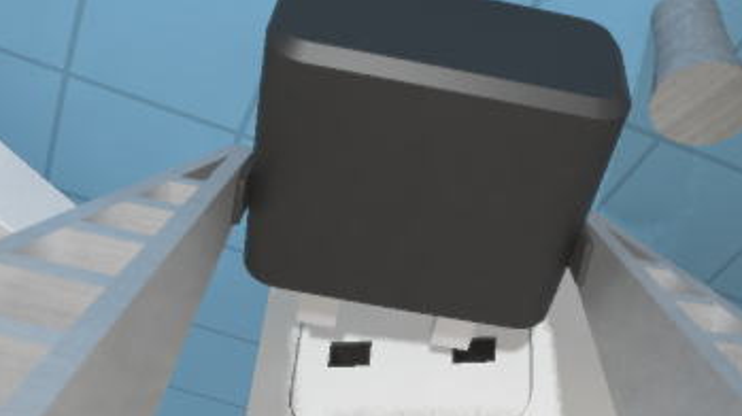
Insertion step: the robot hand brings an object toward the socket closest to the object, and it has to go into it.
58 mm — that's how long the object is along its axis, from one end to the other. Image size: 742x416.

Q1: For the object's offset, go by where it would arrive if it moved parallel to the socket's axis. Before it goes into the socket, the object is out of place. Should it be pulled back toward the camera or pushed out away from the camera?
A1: Pushed out

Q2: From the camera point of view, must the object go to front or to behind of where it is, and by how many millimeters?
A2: To behind, 1 mm

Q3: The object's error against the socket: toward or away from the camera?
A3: Toward

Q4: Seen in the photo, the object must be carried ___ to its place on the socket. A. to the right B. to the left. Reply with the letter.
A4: A

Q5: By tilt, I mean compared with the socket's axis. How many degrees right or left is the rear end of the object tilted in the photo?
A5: 20.8° right.

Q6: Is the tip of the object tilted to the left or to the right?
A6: The tip is tilted to the left.
